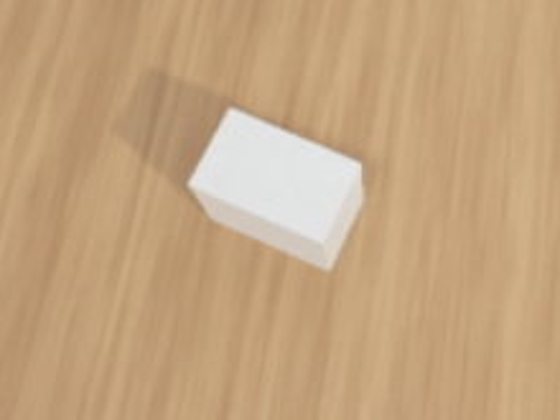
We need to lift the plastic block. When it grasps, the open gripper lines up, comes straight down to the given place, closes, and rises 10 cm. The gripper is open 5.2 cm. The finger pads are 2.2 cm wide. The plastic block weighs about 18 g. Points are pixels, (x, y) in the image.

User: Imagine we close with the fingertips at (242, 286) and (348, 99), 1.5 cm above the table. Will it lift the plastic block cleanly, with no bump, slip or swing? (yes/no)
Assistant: yes
